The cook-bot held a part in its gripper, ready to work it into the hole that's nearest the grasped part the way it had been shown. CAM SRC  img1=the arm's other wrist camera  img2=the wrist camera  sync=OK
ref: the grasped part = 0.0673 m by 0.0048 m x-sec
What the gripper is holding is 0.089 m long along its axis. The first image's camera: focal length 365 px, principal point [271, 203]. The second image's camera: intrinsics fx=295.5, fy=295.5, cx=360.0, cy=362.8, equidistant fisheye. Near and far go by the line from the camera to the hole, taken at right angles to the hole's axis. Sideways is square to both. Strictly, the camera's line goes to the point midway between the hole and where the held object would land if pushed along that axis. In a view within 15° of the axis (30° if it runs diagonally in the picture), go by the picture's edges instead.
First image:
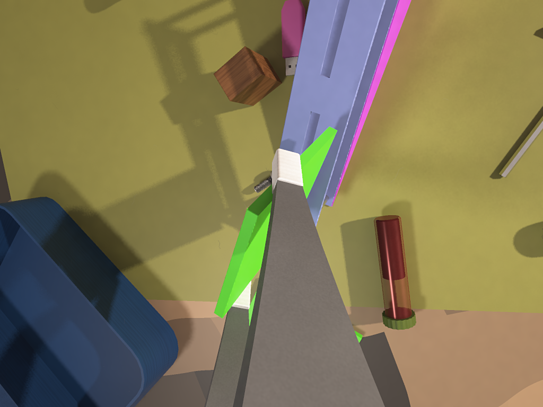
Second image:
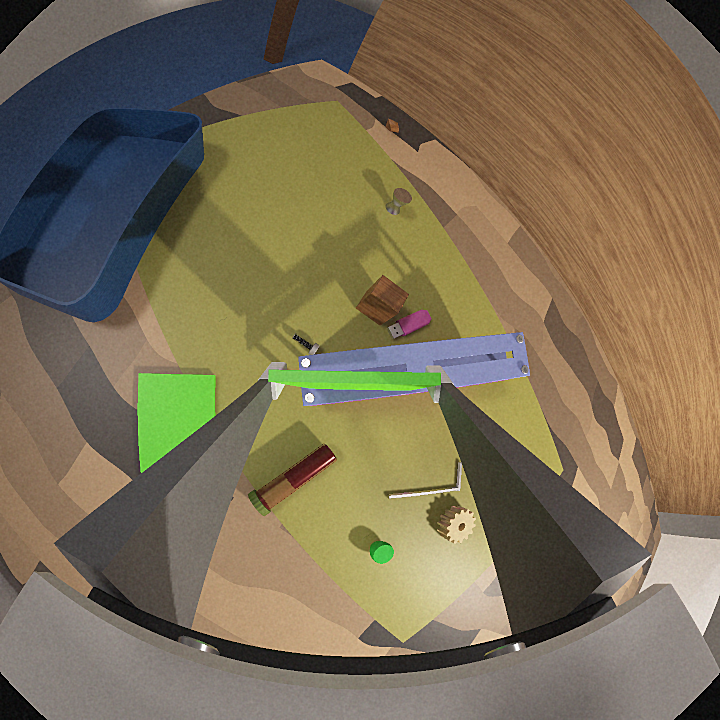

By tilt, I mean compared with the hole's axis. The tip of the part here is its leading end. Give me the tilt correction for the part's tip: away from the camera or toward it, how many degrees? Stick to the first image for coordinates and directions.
Away from the camera, 2°
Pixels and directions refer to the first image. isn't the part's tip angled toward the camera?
yes
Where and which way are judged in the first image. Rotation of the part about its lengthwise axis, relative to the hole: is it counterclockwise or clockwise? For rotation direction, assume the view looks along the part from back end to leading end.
Clockwise
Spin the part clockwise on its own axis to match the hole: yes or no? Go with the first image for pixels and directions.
No
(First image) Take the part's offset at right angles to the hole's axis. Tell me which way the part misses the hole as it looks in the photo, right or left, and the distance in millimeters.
Right, 9.0 millimeters
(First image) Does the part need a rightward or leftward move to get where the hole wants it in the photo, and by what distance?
Leftward, 9.0 mm
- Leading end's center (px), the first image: [311, 177]
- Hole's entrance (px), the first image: [302, 165]
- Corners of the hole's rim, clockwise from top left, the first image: [310, 111], [320, 114], [294, 211], [287, 208]
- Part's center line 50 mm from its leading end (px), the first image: [274, 221]
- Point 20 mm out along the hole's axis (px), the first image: [289, 178]
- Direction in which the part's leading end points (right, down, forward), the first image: [0.45, -0.49, 0.75]
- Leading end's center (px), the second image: [360, 386]
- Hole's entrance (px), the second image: [359, 373]
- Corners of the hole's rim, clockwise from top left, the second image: [311, 374], [406, 363], [407, 371], [311, 382]
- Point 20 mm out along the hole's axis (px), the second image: [359, 370]
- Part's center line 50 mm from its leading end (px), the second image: [357, 382]
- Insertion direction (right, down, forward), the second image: [-0.02, 0.12, 0.99]
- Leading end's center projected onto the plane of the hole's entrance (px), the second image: [360, 386]
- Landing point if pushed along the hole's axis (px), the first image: [316, 172]
